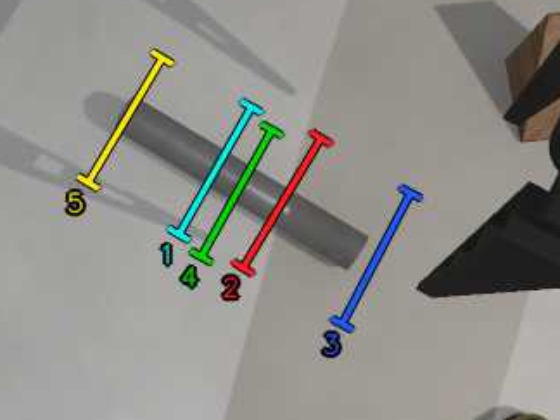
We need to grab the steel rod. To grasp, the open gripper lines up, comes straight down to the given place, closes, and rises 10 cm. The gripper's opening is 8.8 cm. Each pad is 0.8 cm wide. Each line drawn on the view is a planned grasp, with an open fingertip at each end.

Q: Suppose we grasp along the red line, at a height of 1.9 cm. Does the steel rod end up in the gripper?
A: No
